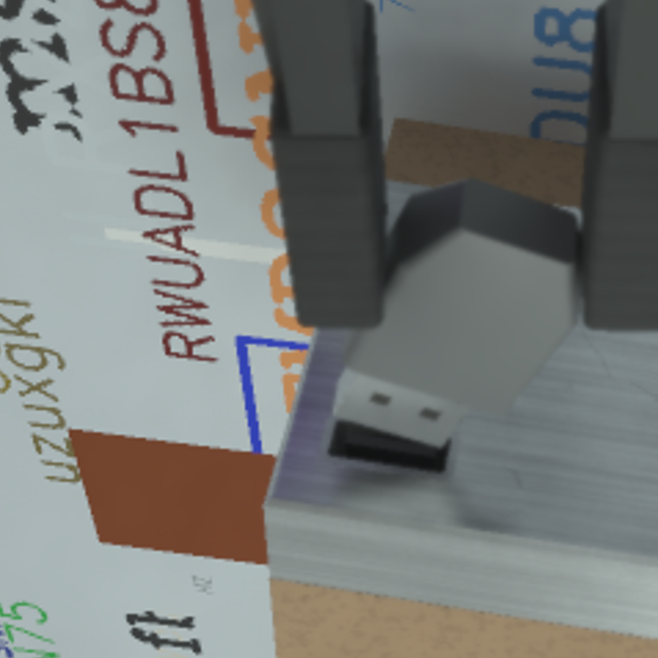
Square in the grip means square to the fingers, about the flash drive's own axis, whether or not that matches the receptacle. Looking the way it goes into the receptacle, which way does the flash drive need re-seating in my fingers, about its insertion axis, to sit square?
Counterclockwise

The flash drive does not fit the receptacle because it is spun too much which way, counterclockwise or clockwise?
counterclockwise

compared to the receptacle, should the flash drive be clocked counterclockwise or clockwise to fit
clockwise

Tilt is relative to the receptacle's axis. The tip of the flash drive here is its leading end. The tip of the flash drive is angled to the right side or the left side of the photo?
It is angled to the left side.

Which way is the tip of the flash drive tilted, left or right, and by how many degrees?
Left, 18 degrees

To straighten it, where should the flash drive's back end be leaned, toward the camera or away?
It should be leaned away from the camera.

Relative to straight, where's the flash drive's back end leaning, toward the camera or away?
It's leaning toward the camera.

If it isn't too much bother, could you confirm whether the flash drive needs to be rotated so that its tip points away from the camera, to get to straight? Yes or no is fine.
No
